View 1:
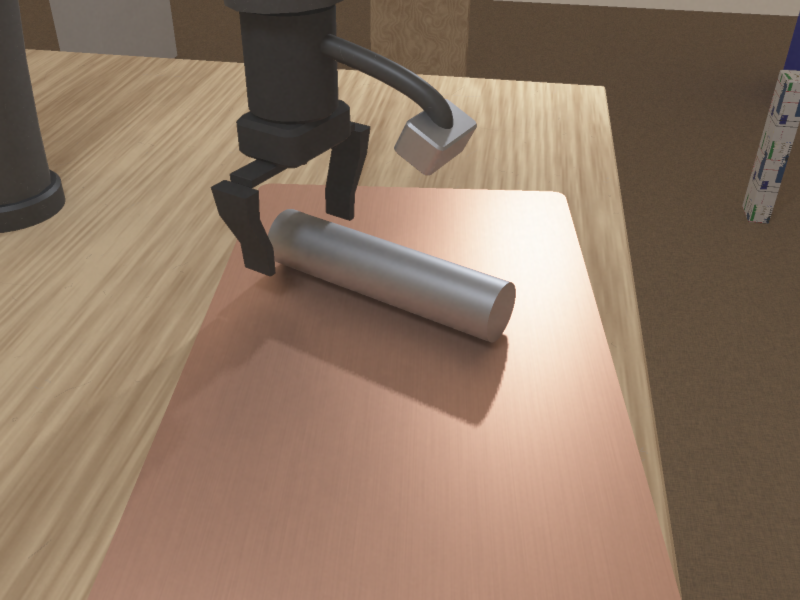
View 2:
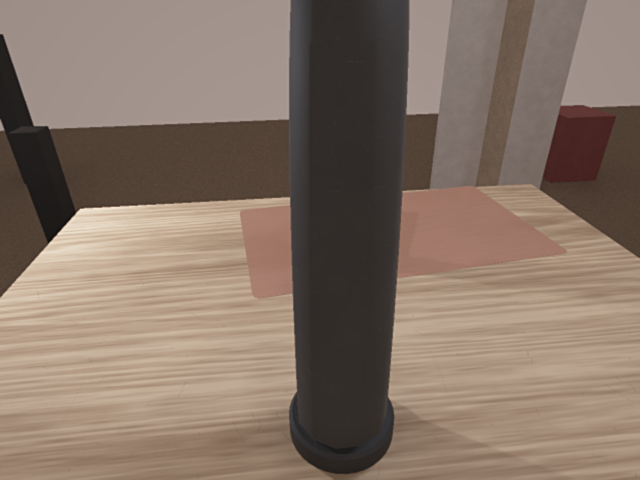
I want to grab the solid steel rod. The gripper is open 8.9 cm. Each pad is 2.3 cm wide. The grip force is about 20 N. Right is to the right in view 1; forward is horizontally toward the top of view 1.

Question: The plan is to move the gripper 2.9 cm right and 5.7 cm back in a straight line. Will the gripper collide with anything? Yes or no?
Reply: Yes
